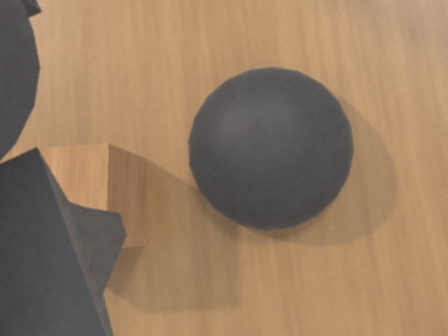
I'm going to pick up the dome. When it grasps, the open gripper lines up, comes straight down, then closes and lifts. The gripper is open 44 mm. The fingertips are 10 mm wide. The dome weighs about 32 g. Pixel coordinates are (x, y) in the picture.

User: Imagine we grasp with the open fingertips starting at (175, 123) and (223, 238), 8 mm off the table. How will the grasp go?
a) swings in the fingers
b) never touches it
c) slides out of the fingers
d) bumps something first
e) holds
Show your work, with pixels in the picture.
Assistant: Way in: clear.
The fingers overlap it by 12 mm from their tips.
They meet a corner or a slope.
That's too steep for friction to hold.
Answer: c
